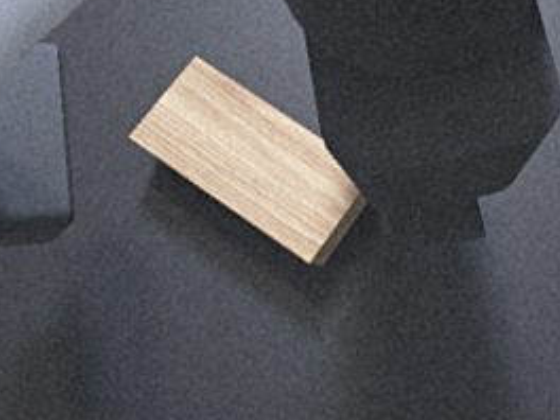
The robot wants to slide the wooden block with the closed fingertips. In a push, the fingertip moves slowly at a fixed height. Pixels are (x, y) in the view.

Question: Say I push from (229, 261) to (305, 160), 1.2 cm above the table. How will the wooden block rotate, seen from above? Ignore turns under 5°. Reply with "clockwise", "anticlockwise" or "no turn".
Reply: anticlockwise
